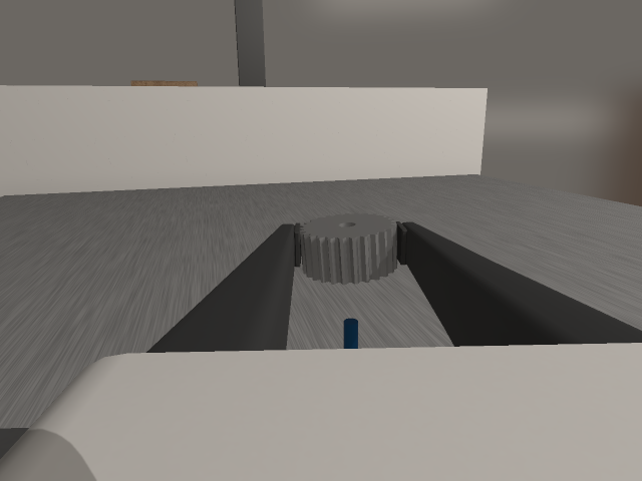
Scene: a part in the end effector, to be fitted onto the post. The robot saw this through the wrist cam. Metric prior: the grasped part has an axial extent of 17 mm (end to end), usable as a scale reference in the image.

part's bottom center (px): (349, 266)
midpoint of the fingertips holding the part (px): (347, 238)
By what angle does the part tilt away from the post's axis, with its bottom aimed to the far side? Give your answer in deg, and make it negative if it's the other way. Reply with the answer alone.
2
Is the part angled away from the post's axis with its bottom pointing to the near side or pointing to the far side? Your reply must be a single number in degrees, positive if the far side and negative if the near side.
2
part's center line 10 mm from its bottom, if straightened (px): (349, 242)
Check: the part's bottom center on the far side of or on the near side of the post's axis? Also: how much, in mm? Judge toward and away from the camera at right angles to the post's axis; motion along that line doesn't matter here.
far side, 2.5 mm
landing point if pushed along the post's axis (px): (349, 318)
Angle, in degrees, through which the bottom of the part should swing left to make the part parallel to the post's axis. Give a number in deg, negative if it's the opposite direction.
4
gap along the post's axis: 22.7 mm
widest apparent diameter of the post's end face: 15 px
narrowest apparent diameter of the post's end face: 6 px
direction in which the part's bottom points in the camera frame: [0.08, 0.95, 0.29]
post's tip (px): (351, 321)
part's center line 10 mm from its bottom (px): (348, 242)
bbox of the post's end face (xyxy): [343, 318, 358, 324]
